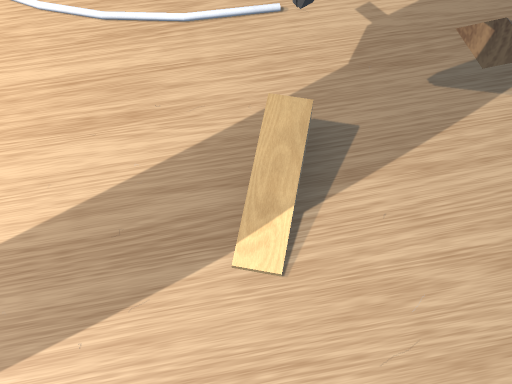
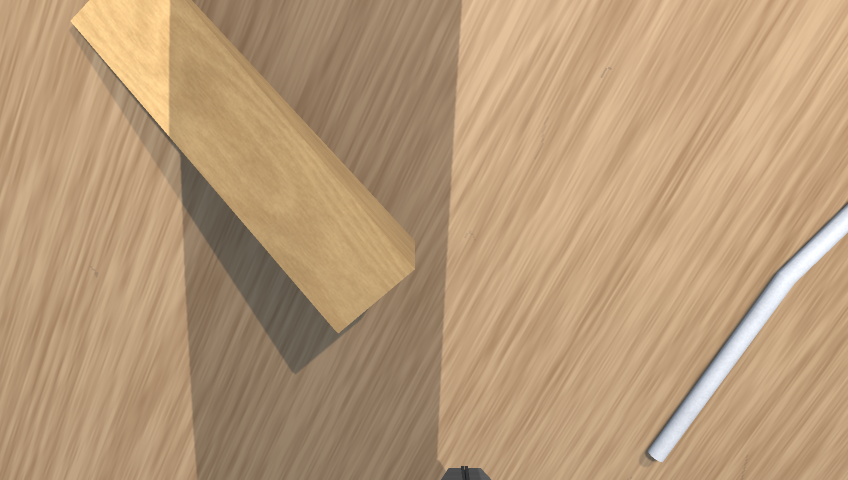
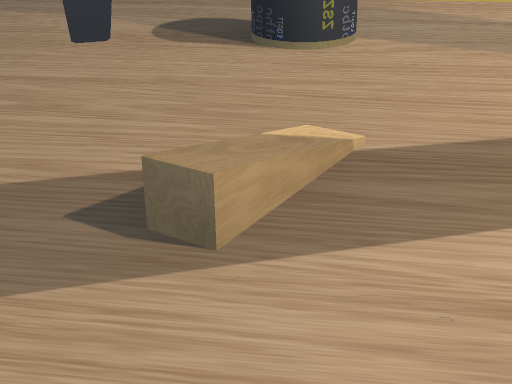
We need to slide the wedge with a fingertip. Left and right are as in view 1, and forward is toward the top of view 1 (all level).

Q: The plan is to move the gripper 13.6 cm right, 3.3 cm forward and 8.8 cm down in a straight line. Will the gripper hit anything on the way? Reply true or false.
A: true
